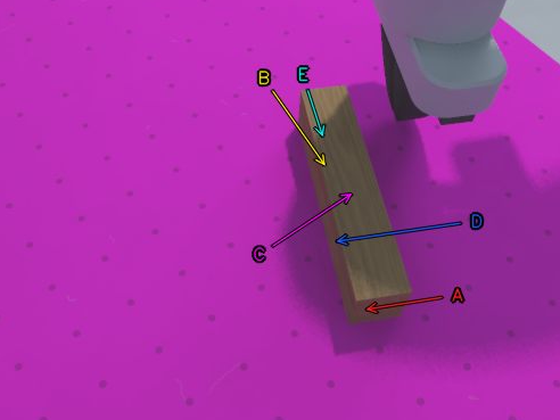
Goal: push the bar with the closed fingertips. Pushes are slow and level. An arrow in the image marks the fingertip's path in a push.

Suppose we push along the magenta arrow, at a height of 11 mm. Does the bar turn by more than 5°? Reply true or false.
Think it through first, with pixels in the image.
The push goes from (272, 246) to (350, 194).
In the image, it goes mostly right.
The center of mass is at (347, 196). Projected to the push's height, it's at (346, 200).
The push's line passes through the center of mass.
Pushing right, through the center of mass, slides it with almost no turn.
Answer: false
